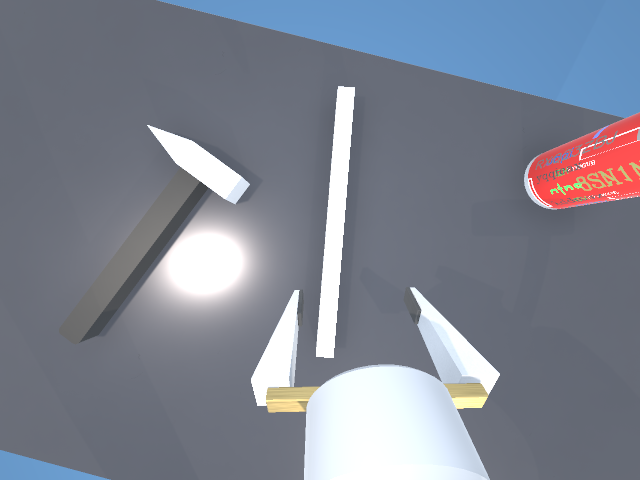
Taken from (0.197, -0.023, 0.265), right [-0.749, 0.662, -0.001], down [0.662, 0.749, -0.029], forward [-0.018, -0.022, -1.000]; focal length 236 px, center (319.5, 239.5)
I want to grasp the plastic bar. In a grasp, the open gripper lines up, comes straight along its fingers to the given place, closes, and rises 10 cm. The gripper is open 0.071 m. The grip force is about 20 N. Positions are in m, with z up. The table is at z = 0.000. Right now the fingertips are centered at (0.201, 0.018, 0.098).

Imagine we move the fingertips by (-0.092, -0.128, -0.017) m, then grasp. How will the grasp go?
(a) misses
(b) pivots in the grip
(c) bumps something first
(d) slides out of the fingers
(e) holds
a
